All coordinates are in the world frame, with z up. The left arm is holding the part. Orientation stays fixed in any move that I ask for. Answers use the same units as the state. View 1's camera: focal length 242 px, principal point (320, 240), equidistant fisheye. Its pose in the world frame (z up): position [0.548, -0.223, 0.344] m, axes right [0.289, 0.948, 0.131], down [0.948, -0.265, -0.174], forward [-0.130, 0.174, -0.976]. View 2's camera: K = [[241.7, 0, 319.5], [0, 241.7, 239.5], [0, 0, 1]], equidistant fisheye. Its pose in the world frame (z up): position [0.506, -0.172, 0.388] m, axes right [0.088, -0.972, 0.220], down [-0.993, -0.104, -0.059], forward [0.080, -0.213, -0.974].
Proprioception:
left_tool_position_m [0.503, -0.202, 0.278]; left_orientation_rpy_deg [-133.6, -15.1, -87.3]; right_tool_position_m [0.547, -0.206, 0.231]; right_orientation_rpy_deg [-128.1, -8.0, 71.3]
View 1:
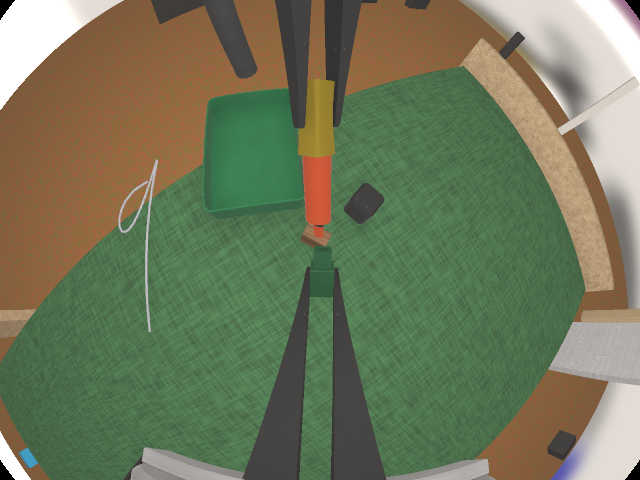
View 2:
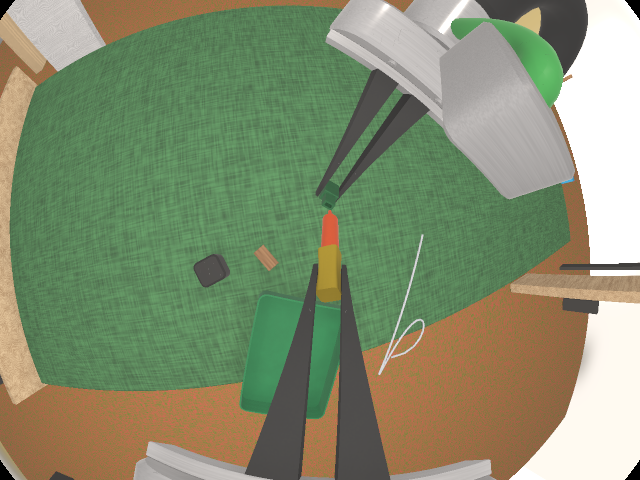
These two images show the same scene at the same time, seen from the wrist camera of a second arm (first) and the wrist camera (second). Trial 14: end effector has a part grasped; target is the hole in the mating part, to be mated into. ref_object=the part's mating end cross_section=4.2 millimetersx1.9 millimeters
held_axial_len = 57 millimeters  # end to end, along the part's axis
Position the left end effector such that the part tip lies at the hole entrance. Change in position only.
[0.005, 0.001, -0.004]
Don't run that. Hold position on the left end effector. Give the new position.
[0.503, -0.202, 0.278]
